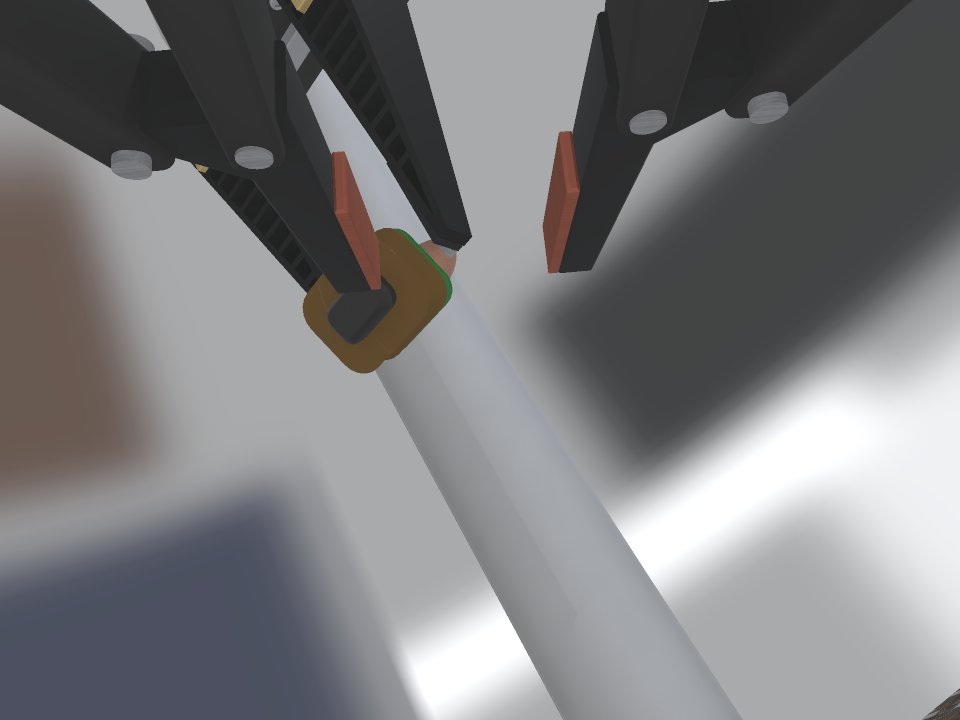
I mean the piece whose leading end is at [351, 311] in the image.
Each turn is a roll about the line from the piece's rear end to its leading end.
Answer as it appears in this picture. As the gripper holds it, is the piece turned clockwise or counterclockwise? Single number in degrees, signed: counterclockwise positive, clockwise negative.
0
